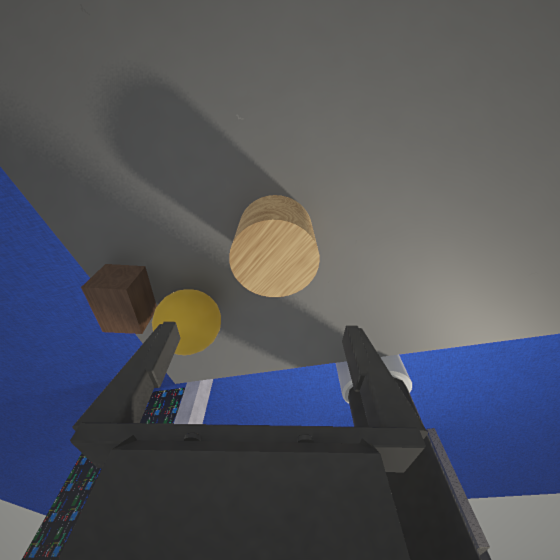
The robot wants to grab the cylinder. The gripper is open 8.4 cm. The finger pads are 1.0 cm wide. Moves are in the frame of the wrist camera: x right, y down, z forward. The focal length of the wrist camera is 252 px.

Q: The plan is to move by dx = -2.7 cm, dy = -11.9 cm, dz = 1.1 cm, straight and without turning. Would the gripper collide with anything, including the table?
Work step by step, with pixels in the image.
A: Path of the gripper's tip: (261, 331) to (215, 112)
Height above the table: 11.4 cm to 3.5 cm
Nothing is in the way.
Answer: No
